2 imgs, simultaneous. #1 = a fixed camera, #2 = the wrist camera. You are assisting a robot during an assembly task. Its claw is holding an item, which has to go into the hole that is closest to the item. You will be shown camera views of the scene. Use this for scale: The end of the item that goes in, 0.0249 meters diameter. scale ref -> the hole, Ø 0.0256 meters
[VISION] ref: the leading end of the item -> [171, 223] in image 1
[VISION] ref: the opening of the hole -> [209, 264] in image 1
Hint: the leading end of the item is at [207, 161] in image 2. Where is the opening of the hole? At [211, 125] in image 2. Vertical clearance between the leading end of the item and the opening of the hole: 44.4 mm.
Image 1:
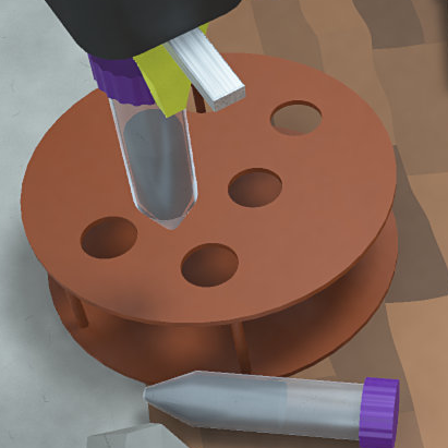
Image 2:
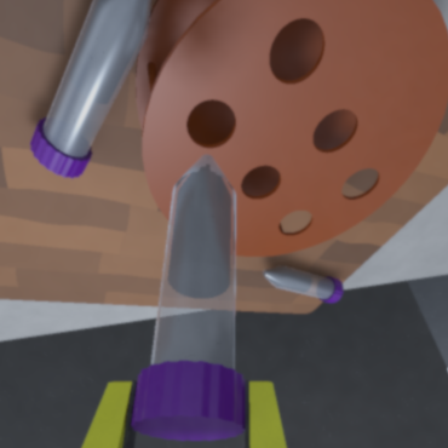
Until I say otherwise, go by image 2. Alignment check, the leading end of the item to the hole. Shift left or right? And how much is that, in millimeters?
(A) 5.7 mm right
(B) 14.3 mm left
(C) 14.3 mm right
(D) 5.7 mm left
A
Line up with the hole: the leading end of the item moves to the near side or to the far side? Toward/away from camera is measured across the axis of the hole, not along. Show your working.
Image 2: tip at [207, 161], hole at [211, 125]
Image 1: tip at [171, 223], hole at [209, 264]
Let g be the gap along the axis, d the offset away from image 2's camera, and s the offset to the right in image 2
s ≈ -5.7 mm
In image 2 it looks 11.9 mm out along the axis: 0.57 g + 0.82 d + 0.02 s = 11.9
In image 1 it looks -11.3 mm across the axis (right is positive): 0.88 d - 0.48 s = -11.3
Solving: g = 44.0 mm, d = -16.0 mm
Answer: far side
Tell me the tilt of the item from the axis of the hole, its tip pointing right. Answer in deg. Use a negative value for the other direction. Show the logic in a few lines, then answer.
Tip at [207, 161]
50 mm back along its center line: [201, 254]
If it were straight, that would be at [228, 255]
The difference has a component of 25.7 px left
At about 2.77 px/mm, that's 25.7 / 2.77 = 9.3 mm
Its tail end leans asin(9.3 / 50) = 11° that way, so its tip points right
Answer: 11
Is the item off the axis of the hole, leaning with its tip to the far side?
yes
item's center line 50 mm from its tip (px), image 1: [157, 151]
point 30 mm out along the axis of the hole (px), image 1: [199, 219]
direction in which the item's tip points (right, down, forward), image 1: [-0.09, 0.47, 0.88]
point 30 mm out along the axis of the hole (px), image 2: [221, 165]
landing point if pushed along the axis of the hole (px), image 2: [193, 96]
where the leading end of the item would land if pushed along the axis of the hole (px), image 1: [188, 291]
